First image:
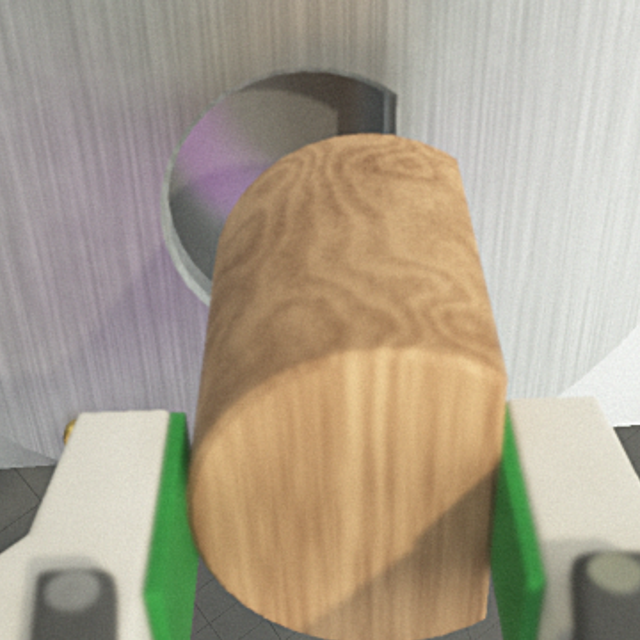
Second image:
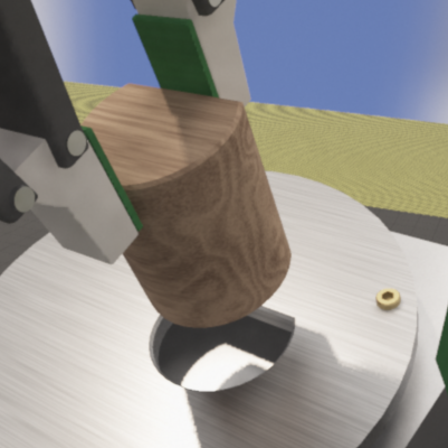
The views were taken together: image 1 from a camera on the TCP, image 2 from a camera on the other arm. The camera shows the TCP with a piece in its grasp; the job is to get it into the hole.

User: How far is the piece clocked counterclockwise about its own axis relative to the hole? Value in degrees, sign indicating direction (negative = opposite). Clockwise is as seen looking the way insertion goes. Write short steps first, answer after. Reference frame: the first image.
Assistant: Across its leading end, its midline runs from [254, 280] to [476, 273]
Matched to the hole, that would run from [253, 279] to [476, 274]
So it's rolled about 1° counterclockwise
Answer: 1
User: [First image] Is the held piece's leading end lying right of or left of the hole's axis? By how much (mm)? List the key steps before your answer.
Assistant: Leading end at [365, 277], hole at [308, 214]
Gap along the axis ≈ 18.7 mm
Pushed straight in, it lands at [351, 214]
Its miss has a component of 42.6 px right
Scale that way ≈ 6.65 px/mm
Offset = 42.6 / 6.65 = 6.4 mm
Answer: Right, 6.4 mm
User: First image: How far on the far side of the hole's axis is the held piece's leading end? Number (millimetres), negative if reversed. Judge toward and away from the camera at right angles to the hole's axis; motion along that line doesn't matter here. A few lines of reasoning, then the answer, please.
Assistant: The first image: leading end at [365, 277], hole at [308, 214]
The second image: leading end at [218, 269], hole at [220, 330]
Let g be the gap along the axis, d the offset away from the first image's camera, and s the offset to the right in the first image
s ≈ 6.4 mm
In the first image it looks 9.4 mm out along the axis: 0.46 g + 0.89 d - 0.04 s = 9.4
In the second image it looks 15.8 mm out along the axis: 0.7 g - 0.49 d + 0.52 s = 15.8
Solving: g = 18.7 mm, d = 1.2 mm
Answer: 1.2
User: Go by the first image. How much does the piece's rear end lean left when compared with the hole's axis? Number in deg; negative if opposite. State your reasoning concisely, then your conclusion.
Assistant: Leading end at [365, 277]
30 mm back along its center line: [375, 407]
If it were straight, that would be at [394, 406]
The difference has a component of 19.1 px left
At about 8.5 px/mm, that's 19.1 / 8.5 = 2.2 mm
Its rear end leans asin(2.2 / 30) = 4° that way, so its leading end points right
Answer: 4
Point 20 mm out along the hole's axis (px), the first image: [319, 283]
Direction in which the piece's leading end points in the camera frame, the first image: [-0.02, -0.67, 0.74]
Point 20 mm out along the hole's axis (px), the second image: [202, 281]
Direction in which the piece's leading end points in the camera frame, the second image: [0.30, 0.57, 0.77]
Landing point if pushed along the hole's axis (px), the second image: [234, 314]
